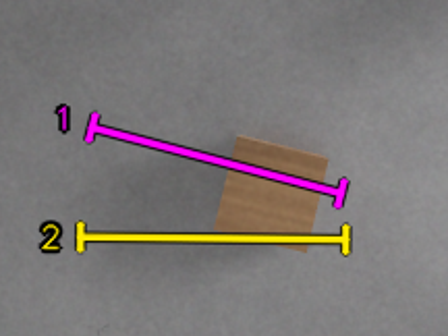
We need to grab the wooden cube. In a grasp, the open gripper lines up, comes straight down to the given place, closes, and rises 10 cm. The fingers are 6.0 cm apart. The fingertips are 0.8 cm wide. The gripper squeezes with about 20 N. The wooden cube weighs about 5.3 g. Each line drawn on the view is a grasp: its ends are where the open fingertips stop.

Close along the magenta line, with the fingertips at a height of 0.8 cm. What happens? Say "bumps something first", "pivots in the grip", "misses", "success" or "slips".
success
